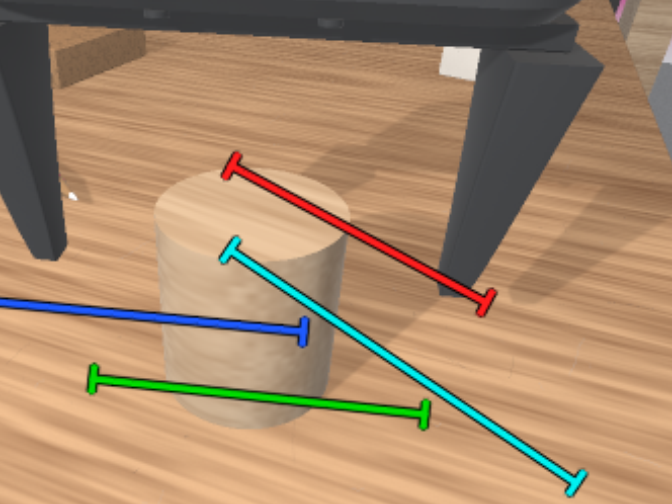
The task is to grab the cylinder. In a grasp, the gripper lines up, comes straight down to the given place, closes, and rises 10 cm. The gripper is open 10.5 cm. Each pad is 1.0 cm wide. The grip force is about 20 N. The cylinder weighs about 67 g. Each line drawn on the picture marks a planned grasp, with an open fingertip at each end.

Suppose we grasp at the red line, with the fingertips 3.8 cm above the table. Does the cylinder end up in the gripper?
No.
